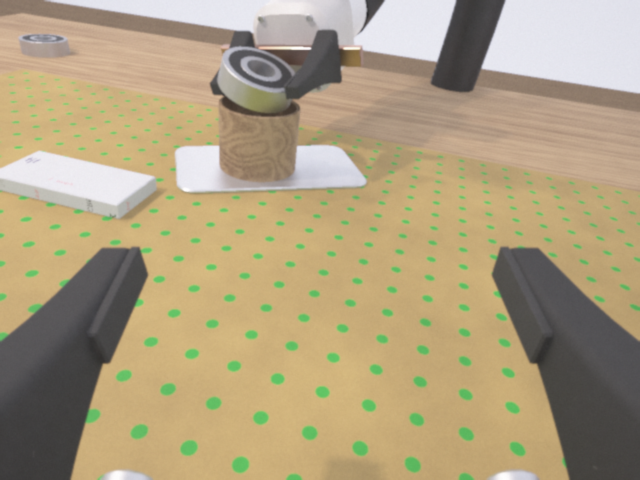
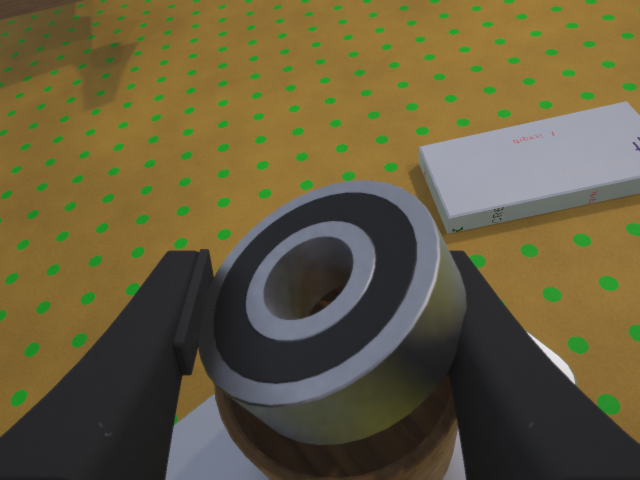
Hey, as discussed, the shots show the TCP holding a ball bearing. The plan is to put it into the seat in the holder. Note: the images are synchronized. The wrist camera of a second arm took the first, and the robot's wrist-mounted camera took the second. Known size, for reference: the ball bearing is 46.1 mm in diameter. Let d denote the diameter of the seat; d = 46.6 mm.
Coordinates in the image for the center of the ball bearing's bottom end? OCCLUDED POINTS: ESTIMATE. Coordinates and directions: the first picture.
(255, 89)

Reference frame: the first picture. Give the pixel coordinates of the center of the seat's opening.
(260, 104)

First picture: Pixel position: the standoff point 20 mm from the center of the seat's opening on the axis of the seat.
(261, 71)

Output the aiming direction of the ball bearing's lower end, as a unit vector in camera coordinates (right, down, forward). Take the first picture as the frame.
[-0.36, 0.63, 0.69]

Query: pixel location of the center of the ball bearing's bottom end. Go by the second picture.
(344, 321)

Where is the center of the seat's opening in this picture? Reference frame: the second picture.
(335, 351)

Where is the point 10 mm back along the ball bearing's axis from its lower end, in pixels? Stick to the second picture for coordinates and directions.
(319, 291)

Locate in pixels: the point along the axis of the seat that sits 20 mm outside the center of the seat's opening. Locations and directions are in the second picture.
(319, 300)

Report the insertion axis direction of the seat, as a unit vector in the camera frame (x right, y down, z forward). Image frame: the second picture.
[0.16, 0.61, 0.78]

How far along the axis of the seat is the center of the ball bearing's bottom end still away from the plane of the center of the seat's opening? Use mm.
9 mm

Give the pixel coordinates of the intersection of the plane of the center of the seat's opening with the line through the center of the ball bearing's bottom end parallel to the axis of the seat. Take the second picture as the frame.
(349, 341)

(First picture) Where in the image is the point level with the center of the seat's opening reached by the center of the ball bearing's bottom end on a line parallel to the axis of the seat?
(254, 103)

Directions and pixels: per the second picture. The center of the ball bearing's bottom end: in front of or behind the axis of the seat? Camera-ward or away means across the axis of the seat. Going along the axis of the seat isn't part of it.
Behind

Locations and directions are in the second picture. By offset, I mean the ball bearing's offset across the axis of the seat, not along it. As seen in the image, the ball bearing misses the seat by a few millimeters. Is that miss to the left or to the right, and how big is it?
To the right, 3 mm

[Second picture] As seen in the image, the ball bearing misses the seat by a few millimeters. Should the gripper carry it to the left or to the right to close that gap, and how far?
To the left, 3 mm

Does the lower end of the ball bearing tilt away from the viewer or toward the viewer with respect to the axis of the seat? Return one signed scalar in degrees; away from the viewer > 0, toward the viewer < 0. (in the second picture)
-11

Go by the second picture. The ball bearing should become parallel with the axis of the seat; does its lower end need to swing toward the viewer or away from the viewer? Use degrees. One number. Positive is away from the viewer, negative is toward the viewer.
11

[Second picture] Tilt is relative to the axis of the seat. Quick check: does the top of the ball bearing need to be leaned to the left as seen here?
No.

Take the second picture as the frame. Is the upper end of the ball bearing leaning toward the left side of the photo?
Yes
